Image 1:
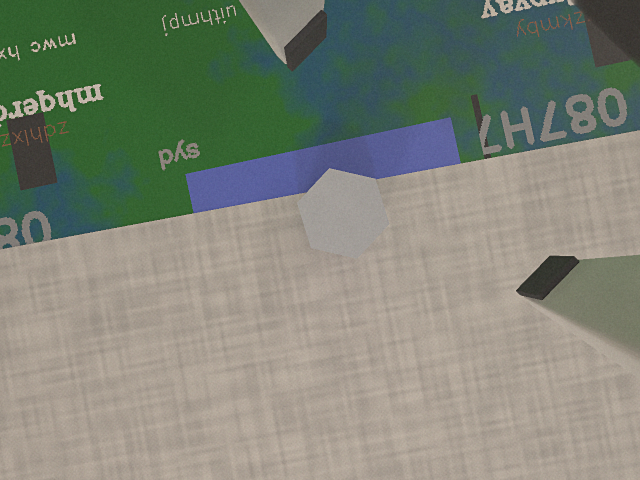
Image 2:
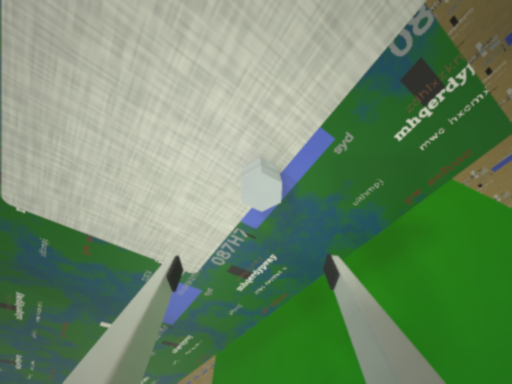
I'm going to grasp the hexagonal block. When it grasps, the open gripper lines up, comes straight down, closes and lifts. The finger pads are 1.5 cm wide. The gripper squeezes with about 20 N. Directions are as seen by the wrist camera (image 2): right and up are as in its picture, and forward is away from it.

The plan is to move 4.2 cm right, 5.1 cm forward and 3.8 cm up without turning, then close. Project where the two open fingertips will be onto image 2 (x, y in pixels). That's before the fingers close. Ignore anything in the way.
(249, 199) and (349, 199)

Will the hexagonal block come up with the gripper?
No.
